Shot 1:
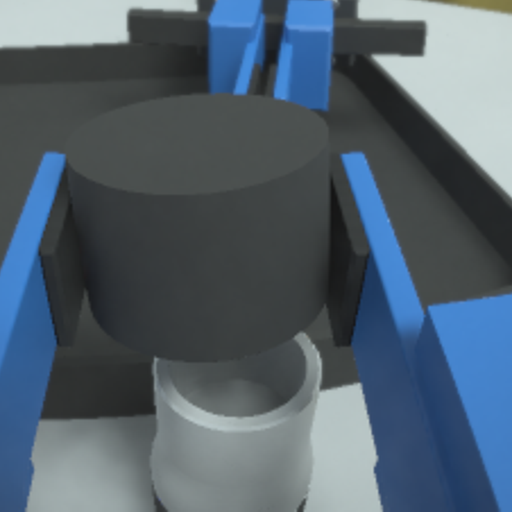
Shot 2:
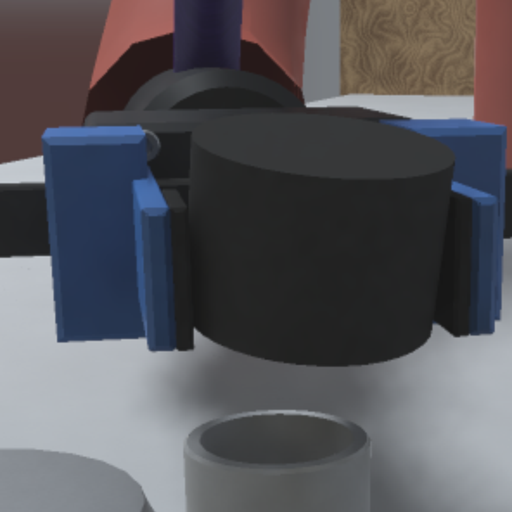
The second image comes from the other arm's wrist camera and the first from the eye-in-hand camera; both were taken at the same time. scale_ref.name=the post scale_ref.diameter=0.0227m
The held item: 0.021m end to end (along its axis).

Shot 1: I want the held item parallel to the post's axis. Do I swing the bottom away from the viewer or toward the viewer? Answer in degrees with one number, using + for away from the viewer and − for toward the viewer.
+8

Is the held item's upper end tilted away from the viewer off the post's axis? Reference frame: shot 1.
yes

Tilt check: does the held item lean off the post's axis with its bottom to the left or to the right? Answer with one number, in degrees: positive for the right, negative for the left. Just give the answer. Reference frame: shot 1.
+5

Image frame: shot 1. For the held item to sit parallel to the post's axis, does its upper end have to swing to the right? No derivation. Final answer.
yes

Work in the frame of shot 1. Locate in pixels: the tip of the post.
(237, 364)

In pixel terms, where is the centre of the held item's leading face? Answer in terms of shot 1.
(208, 287)

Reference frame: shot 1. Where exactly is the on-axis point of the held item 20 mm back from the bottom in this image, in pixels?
(196, 140)

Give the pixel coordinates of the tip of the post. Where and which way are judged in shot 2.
(276, 437)

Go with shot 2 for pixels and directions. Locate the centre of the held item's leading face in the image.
(308, 317)

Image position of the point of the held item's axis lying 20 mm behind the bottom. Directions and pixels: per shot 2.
(323, 148)

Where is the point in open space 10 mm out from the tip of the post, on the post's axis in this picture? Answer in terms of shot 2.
(275, 357)

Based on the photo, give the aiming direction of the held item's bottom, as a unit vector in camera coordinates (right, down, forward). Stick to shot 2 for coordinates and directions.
[-0.09, 0.89, 0.44]

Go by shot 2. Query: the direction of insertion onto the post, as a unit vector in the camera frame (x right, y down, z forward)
[0.01, 0.94, 0.33]

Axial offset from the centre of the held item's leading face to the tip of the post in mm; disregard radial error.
14.7 mm

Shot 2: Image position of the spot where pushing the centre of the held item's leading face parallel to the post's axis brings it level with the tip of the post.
(309, 436)

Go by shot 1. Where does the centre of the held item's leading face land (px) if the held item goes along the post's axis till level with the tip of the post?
(208, 362)
